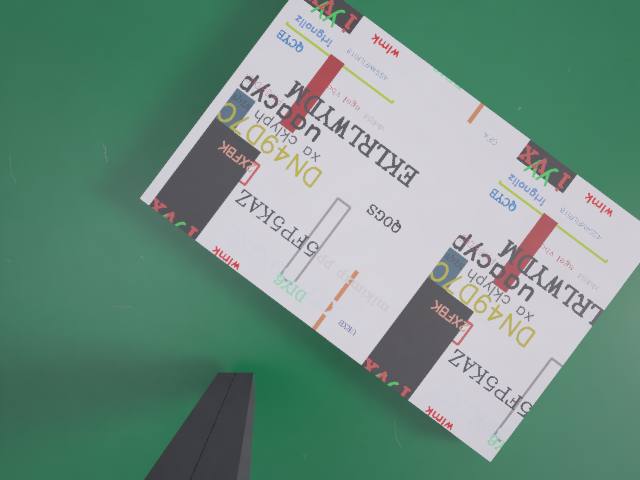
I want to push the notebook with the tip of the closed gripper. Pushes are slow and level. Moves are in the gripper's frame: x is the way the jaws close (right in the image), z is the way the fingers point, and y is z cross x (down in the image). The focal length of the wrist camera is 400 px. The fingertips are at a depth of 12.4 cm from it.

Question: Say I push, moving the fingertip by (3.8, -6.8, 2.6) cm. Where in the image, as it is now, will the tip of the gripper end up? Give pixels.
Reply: (364, 147)

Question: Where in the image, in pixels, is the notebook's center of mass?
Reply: (395, 218)

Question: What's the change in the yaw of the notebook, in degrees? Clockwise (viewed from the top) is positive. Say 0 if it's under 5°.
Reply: 31
